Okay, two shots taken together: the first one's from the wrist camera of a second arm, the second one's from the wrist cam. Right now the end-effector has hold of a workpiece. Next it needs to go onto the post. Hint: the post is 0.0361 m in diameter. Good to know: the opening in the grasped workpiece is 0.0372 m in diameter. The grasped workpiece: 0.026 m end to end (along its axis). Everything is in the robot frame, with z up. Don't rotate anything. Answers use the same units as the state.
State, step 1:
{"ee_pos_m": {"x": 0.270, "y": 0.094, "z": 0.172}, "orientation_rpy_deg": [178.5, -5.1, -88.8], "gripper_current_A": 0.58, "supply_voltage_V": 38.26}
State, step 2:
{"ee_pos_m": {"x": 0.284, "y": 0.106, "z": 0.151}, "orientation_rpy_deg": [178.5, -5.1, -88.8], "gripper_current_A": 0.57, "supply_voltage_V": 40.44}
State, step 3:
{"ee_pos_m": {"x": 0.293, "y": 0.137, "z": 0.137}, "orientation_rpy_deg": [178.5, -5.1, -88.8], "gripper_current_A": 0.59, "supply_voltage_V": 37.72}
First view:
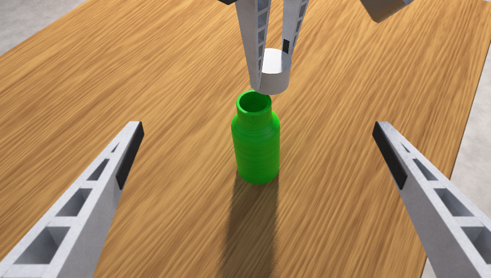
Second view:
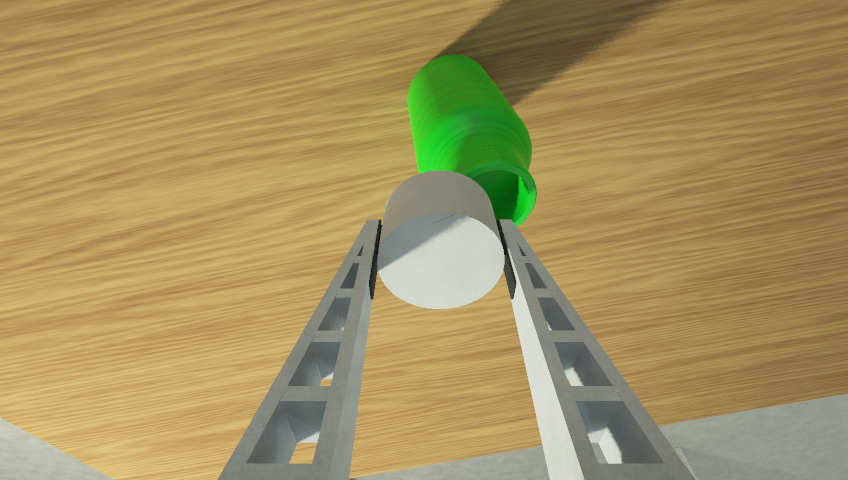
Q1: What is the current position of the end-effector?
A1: {"x": 0.293, "y": 0.137, "z": 0.137}
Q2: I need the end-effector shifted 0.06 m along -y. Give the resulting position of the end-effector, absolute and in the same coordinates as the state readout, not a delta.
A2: {"x": 0.293, "y": 0.077, "z": 0.137}
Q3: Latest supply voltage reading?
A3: 37.72 V
